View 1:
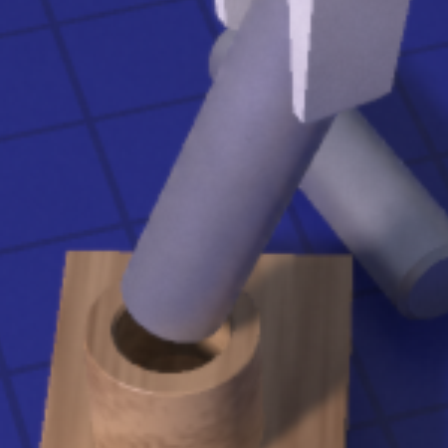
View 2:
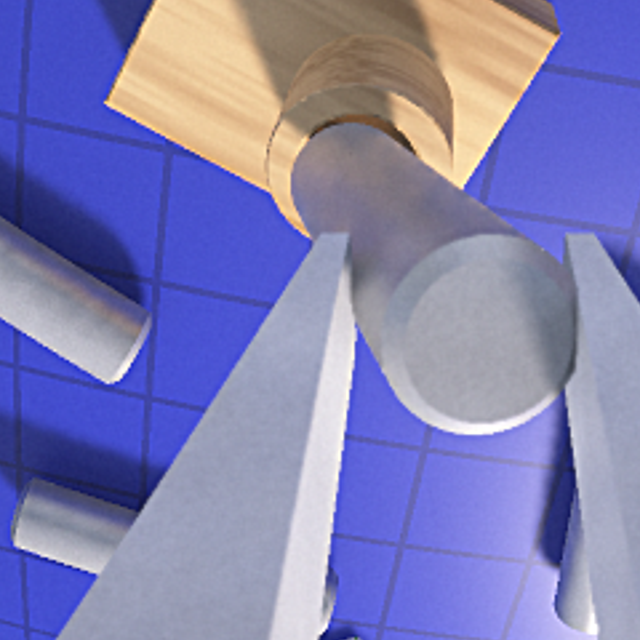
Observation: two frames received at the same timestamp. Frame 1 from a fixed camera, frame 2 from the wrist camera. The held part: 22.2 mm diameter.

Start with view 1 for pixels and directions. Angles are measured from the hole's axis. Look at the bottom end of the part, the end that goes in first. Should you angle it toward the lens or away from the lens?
toward

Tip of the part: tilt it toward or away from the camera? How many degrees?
Toward, 7.5°

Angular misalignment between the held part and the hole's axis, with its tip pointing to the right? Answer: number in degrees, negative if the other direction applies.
-19.5

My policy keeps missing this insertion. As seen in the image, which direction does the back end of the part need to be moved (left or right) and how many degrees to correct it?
Left, 19.5 degrees

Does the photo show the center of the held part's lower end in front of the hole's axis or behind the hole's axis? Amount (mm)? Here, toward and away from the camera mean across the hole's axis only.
1.6 mm behind
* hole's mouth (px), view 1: (172, 327)
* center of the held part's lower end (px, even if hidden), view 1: (171, 302)
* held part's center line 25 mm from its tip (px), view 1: (211, 224)
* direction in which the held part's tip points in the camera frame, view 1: [-0.29, 0.50, 0.82]
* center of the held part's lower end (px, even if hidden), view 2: (348, 181)
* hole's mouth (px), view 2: (358, 172)
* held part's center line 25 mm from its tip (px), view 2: (372, 208)
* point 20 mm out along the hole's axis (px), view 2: (349, 221)
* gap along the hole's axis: 5.6 mm
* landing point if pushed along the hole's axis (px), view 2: (351, 168)
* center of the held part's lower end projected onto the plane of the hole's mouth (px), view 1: (173, 322)

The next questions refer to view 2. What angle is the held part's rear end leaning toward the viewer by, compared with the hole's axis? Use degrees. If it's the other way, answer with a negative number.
17.9

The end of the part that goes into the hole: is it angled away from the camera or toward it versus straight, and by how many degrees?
Away from the camera, 17.9°
